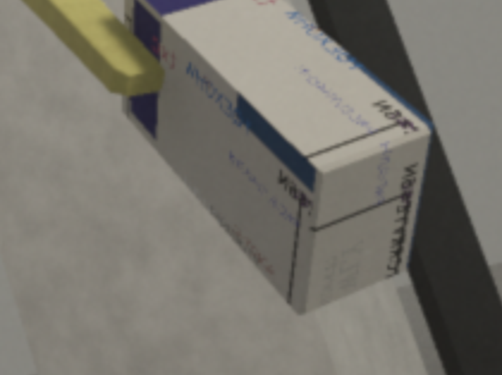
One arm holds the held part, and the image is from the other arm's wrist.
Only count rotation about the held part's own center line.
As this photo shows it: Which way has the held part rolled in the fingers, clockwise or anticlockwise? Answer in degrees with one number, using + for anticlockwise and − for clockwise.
9

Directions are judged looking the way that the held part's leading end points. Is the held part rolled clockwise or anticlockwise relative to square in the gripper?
clockwise
